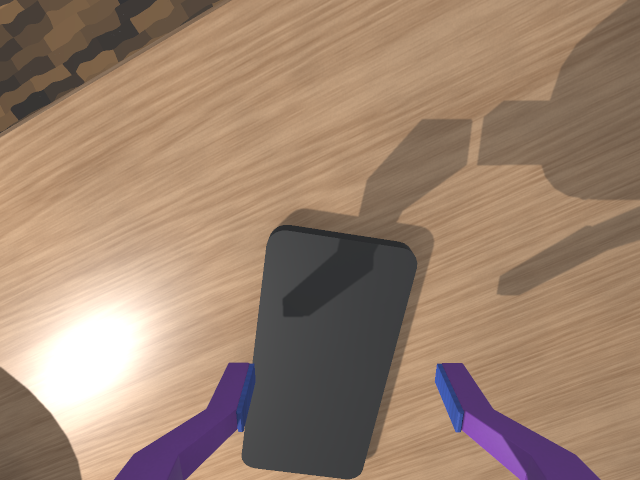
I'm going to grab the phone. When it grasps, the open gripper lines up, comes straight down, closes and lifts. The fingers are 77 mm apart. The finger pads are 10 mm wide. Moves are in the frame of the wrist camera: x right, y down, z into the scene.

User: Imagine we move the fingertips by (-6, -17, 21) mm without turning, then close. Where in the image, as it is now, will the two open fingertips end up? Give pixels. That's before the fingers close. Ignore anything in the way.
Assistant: (249, 322) and (409, 322)

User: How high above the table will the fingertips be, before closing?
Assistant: 6 mm

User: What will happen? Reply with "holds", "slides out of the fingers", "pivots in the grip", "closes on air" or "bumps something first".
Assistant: holds

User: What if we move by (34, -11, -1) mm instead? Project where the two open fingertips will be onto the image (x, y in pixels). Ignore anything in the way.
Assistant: (335, 346) and (517, 347)

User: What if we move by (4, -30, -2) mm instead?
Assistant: (262, 302) and (445, 302)

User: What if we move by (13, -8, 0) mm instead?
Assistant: (285, 353) and (465, 354)
